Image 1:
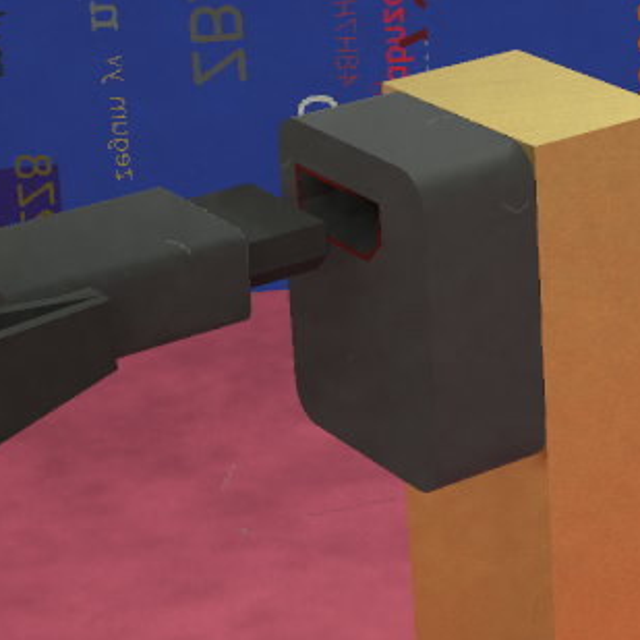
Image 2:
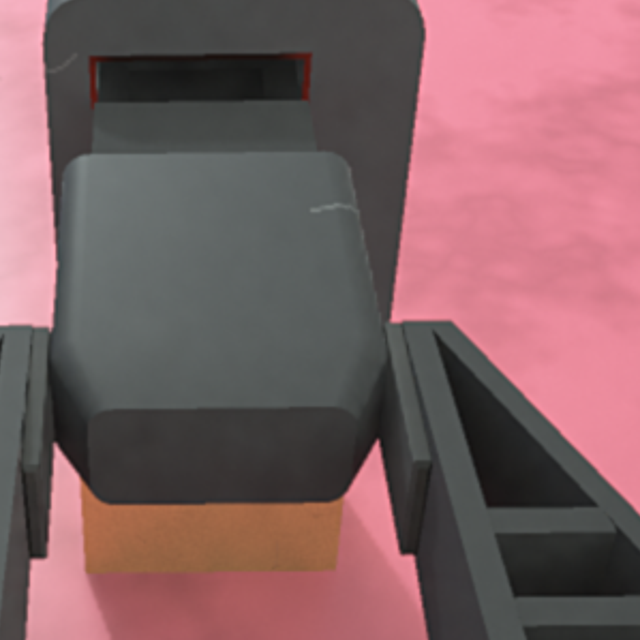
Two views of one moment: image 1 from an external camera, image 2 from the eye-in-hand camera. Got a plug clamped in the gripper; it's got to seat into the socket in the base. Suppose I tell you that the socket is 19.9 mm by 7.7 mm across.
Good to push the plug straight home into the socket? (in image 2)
Yes. It's lined up and straight, so slide it straight in.
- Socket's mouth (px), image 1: (338, 215)
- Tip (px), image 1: (290, 227)
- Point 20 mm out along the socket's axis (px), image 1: (203, 252)
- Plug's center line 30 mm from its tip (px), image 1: (79, 286)
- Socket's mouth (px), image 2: (199, 96)
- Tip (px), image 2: (200, 134)
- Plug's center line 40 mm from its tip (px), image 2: (219, 427)
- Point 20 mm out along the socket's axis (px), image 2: (207, 212)
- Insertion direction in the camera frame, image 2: [0.00, -0.64, 0.77]
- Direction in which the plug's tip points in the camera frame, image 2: [0.00, -0.64, 0.77]
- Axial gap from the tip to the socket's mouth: 7.2 mm
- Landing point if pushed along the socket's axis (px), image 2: (198, 96)
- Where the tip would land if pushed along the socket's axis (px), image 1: (337, 214)
